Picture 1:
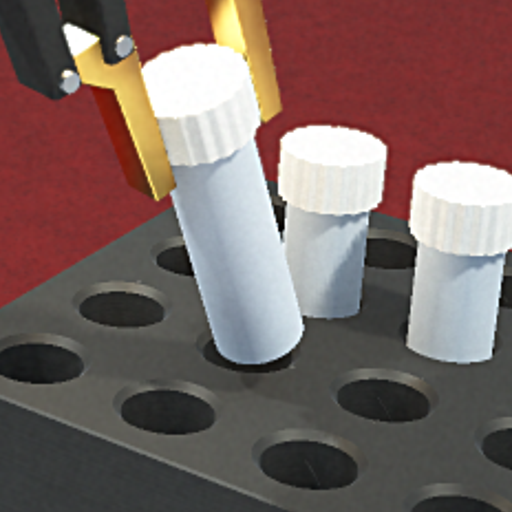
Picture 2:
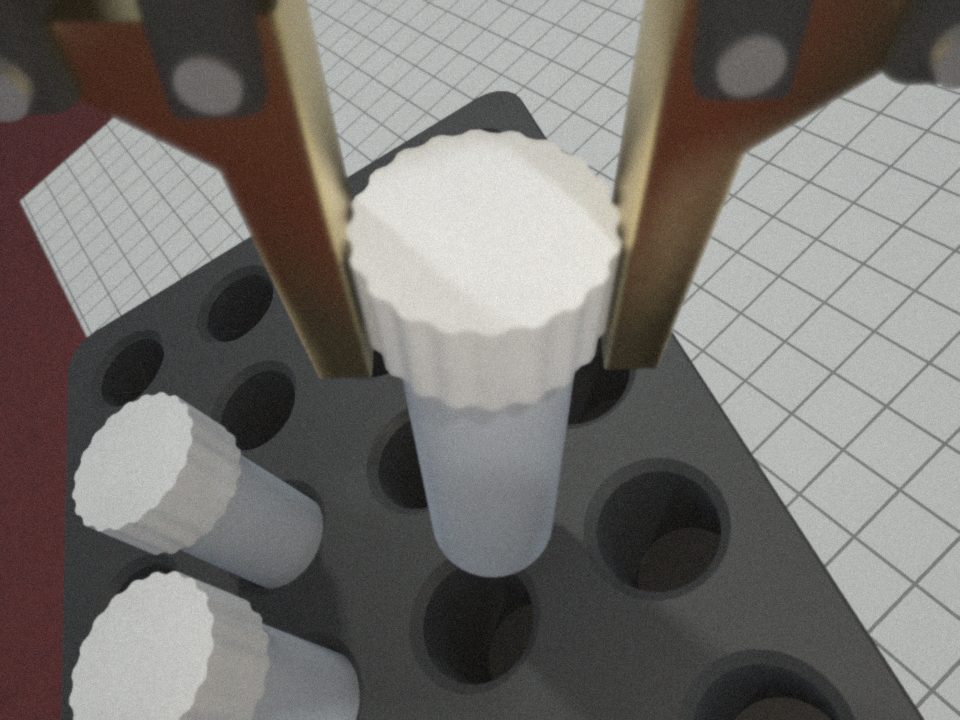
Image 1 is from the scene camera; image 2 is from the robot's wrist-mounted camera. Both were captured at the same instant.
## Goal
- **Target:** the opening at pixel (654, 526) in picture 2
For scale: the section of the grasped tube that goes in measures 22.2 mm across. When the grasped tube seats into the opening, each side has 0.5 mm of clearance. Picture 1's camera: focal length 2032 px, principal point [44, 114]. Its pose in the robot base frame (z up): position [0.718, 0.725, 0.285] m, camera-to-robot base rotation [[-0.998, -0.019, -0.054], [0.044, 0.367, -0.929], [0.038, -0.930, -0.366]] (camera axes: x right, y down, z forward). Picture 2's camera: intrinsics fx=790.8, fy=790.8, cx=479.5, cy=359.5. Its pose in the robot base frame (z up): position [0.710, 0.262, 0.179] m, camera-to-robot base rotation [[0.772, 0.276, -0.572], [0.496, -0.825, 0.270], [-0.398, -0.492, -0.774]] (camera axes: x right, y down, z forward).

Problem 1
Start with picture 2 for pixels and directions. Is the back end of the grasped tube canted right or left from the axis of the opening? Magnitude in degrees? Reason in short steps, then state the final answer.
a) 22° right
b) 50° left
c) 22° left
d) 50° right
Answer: Tip at [492, 519]
50 mm back along its center line: [488, 377]
If it were straight, that would be at [351, 396]
The difference has a component of 127.6 px right
At about 6.82 px/mm, that's 127.6 / 6.82 = 18.7 mm
Its back end leans asin(18.7 / 50) = 22° that way, so its tip points left
Answer: a
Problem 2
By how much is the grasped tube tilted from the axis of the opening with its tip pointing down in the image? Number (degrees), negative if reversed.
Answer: 1
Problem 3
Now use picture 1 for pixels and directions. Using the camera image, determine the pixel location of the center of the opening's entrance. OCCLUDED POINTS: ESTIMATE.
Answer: [168, 406]
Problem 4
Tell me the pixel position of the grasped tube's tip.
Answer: [259, 336]
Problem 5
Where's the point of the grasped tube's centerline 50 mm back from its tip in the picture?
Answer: [216, 180]
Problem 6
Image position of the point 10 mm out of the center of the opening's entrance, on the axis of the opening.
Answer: [170, 369]
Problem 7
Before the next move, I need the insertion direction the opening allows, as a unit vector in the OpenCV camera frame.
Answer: [-0.04, 0.93, 0.37]
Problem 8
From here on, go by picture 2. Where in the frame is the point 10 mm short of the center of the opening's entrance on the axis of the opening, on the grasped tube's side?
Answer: [641, 507]
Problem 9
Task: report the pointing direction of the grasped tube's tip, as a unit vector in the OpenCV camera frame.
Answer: [0.03, 0.55, 0.84]
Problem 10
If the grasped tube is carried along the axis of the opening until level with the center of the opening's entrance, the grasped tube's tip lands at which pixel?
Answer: [516, 540]
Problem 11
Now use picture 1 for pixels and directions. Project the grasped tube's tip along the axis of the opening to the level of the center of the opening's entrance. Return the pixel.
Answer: [256, 379]
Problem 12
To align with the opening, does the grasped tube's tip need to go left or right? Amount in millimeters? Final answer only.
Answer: left, 21.1 mm
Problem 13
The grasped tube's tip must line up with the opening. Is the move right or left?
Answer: left
